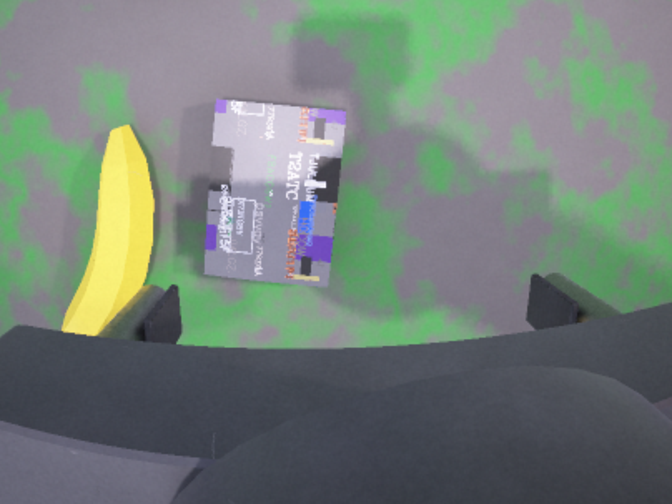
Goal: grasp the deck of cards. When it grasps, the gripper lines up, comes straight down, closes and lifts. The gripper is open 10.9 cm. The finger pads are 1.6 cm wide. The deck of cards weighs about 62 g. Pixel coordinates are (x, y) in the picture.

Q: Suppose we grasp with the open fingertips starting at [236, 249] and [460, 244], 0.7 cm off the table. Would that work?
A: No
